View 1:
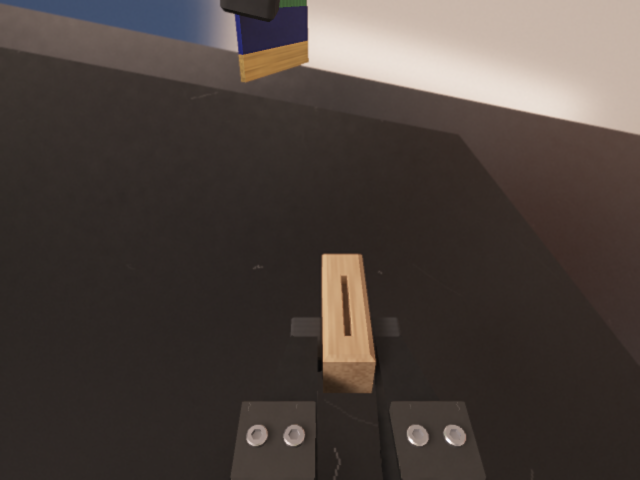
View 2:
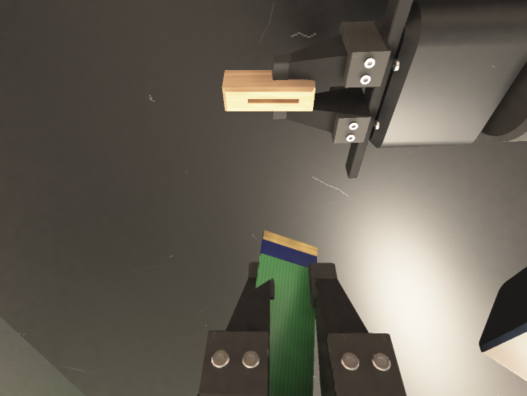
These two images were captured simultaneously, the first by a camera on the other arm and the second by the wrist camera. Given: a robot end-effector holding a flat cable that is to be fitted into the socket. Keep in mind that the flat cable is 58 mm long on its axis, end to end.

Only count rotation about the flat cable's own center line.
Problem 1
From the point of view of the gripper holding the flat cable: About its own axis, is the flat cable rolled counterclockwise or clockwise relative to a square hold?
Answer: Clockwise

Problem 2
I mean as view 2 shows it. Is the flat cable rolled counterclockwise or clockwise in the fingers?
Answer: Clockwise
